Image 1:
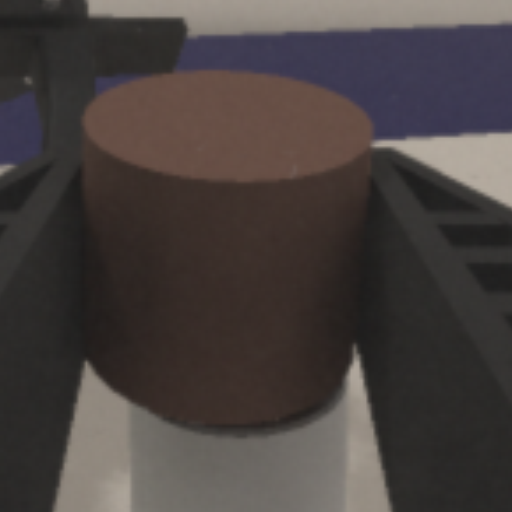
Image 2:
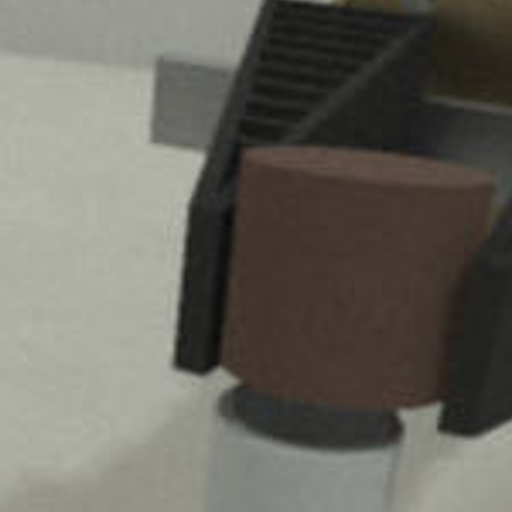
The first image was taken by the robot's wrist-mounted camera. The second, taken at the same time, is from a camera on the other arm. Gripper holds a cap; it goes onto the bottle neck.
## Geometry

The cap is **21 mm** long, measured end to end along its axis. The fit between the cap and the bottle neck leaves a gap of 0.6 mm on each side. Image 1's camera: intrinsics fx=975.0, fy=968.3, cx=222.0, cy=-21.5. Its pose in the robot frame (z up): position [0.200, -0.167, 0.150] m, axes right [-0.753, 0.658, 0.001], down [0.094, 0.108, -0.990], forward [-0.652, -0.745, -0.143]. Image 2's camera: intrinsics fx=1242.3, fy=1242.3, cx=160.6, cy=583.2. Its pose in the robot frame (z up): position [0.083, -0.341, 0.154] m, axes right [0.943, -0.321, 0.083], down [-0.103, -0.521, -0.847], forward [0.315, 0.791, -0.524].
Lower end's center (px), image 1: [218, 334]
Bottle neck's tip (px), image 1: [238, 367]
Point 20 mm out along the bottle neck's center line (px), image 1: [239, 164]
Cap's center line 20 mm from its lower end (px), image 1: [227, 133]
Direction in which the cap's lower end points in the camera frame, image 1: [-0.04, 0.97, 0.24]
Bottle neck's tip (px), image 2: [309, 413]
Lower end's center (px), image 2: [337, 374]
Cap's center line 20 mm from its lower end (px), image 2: [366, 179]
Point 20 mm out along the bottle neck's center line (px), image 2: [339, 227]
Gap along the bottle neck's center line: 4 mm
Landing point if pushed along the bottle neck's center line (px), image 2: [330, 411]
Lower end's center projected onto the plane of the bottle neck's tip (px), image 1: [218, 377]

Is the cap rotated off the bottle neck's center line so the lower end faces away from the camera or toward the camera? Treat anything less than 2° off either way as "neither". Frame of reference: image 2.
Toward

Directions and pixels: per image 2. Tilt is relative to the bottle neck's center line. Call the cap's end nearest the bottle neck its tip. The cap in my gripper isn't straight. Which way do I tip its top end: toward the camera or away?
Toward the camera.

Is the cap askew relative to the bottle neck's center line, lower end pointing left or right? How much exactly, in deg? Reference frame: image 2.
Right, 1°

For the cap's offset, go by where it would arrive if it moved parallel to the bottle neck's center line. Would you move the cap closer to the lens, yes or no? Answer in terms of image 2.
Yes

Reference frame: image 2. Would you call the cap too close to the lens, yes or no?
No

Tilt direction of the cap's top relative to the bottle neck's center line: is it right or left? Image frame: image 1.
Right

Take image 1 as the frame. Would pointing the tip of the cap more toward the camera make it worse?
No

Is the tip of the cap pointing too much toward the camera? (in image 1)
No
